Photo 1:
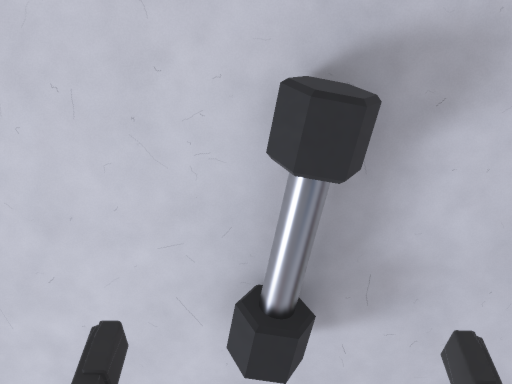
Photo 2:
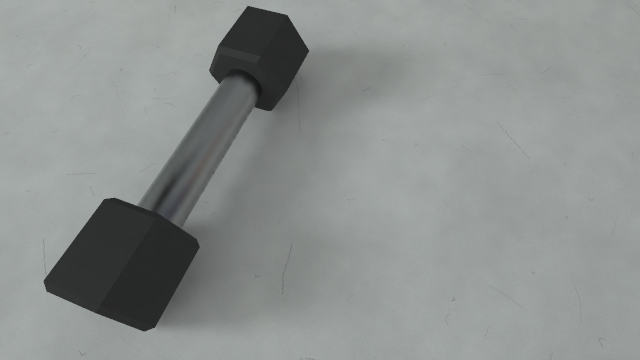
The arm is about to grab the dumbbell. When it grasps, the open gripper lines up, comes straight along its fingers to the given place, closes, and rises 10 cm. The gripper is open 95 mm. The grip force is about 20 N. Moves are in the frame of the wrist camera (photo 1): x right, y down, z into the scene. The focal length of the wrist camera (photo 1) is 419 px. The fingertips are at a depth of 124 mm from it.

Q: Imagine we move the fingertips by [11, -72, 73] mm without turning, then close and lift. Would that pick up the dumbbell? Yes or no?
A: No

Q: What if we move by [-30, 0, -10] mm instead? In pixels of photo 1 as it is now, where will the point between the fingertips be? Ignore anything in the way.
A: [176, 350]

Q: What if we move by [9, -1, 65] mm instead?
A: [296, 286]
